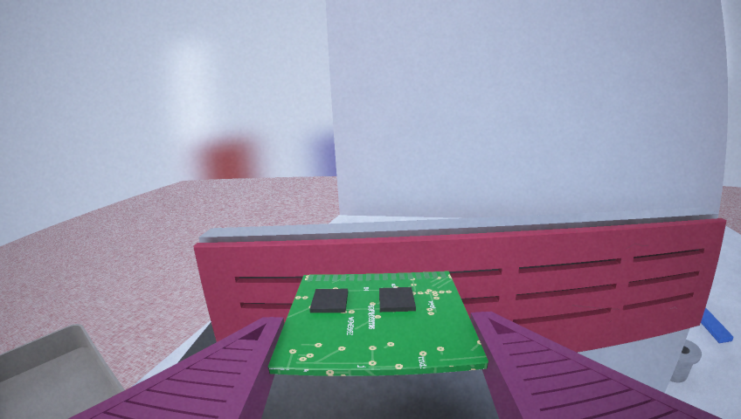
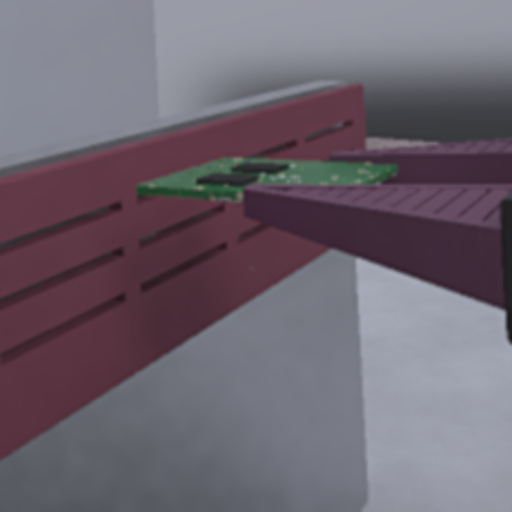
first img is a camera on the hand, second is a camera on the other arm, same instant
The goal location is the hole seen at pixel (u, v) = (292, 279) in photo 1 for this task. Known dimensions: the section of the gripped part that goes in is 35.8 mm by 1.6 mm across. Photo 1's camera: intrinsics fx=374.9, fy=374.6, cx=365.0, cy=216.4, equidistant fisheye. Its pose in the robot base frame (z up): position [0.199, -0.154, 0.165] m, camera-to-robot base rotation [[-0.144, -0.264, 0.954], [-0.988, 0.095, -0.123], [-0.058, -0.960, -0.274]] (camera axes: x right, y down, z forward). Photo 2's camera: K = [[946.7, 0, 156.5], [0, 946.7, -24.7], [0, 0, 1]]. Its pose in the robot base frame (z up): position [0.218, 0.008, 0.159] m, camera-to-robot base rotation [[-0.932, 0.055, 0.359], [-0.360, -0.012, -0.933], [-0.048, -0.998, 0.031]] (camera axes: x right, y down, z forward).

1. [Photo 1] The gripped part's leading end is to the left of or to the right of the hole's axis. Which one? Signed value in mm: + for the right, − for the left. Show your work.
Leading end at (376,276), hole at (292,279)
Gap along the axis ≈ 10.6 mm
Pushed straight in, it lands at (377,259)
Its miss has a component of 74.6 px to the right
Scale that way ≈ 3.61 px/mm
Offset = 74.6 / 3.61 = 20.7 mm
So: 20.7
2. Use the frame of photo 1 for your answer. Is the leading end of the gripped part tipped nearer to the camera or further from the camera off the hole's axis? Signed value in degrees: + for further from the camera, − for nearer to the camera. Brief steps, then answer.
Leading end at (376,276)
30 mm back along its center line: (377,348)
If it were straight, that would be at (371,348)
The difference has a component of 2.1 px nearer to the camera
At about 4.66 px/mm, that's 2.1 / 4.66 = 0.5 mm
Its tail end leans asin(0.5 / 30) = 1° that way, so its leading end points further from the camera
So: 1
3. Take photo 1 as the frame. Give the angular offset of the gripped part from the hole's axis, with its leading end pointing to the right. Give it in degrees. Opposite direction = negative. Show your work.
Leading end at (376,276)
30 mm back along its center line: (377,348)
If it were straight, that would be at (371,348)
The difference has a component of 5.8 px to the right
At about 5.67 px/mm, that's 5.8 / 5.67 = 1.0 mm
Its tail end leans asin(1.0 / 30) = 2° that way, so its leading end points to the left
So: -2
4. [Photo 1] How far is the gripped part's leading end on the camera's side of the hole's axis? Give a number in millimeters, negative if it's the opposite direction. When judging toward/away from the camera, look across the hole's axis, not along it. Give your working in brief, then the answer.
Photo 1: leading end at (376,276), hole at (292,279)
Photo 2: leading end at (183,174), hole at (64,226)
Let g be the gap along the axis, d the offset away from photo 1's camera, and s the offset to the right in photo 1
s ≈ 20.7 mm
In photo 1 it looks -10.2 mm out along the axis: 0.49 g + 0.85 d - 0.17 s = -10.2
In photo 2 it looks 21.7 mm out along the axis: 0.79 g - 0.05 d + 0.61 s = 21.7
Solving: g = 10.6 mm, d = -14.0 mm
So: 14.0
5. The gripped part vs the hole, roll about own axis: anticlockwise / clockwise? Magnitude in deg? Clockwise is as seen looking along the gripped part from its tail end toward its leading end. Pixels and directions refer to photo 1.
1° clockwise
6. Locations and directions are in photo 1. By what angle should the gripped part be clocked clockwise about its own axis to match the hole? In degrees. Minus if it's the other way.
-1
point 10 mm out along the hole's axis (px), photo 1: (284,296)
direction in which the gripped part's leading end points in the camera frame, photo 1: [0.02, -0.27, 0.96]
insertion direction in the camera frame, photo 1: [0.05, -0.28, 0.96]
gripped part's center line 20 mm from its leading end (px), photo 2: (278,179)
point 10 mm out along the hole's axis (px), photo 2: (110,231)
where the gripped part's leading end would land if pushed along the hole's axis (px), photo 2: (138,171)
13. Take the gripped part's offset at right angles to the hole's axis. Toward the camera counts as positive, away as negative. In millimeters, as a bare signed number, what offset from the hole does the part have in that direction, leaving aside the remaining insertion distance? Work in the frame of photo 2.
-22.3
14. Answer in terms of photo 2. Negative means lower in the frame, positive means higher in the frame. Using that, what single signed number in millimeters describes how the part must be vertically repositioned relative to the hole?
-11.2 mm
